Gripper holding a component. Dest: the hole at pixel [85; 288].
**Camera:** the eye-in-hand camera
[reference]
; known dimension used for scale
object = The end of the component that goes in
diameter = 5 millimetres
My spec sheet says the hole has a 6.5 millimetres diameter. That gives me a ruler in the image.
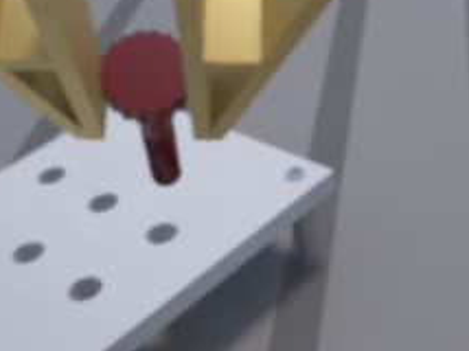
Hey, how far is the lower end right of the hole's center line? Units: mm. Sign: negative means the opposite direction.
18.5
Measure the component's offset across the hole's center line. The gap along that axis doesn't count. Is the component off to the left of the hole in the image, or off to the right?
It's off to the right.
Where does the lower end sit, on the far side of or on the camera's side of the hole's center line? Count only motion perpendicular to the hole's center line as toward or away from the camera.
Camera's side
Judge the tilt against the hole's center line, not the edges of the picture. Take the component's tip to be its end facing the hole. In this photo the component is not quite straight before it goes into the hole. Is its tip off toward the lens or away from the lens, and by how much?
Away from the lens, 35°
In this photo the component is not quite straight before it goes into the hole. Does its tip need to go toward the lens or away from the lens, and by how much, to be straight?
Toward the lens, 35°
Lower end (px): (166, 173)
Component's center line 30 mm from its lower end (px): (149, 85)
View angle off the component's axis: 23°
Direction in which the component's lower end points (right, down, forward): [-0.04, 0.43, 0.90]
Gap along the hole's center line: 26.8 mm
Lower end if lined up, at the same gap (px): (43, 168)
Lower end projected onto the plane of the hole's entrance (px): (198, 298)
